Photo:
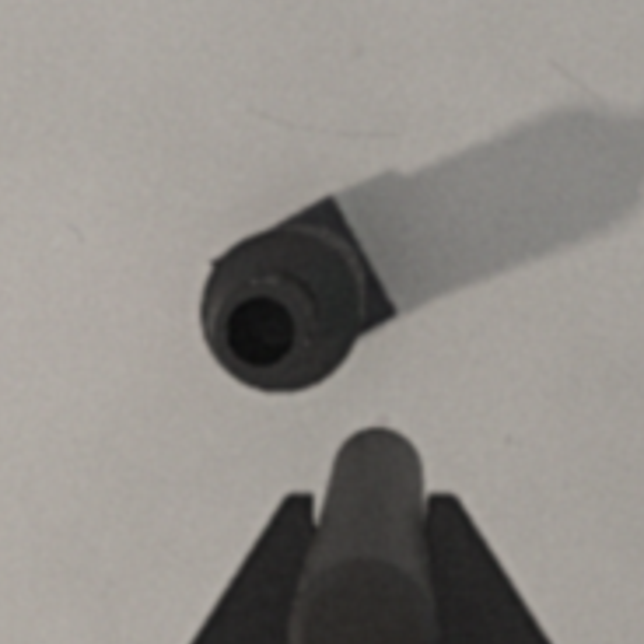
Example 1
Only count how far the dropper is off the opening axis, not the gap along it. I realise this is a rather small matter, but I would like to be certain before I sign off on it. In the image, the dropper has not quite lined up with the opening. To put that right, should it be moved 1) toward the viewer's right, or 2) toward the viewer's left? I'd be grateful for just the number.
2
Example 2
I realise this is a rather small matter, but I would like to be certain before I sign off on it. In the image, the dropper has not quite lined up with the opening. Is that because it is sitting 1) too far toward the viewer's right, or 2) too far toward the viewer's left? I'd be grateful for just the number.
1
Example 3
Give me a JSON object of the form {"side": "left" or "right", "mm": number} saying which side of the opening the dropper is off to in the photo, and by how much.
{"side": "right", "mm": 21.6}
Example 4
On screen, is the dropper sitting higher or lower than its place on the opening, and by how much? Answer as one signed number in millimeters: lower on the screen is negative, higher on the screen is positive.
-10.7 mm
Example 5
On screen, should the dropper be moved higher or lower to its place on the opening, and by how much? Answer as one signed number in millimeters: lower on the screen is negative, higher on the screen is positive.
+10.7 mm
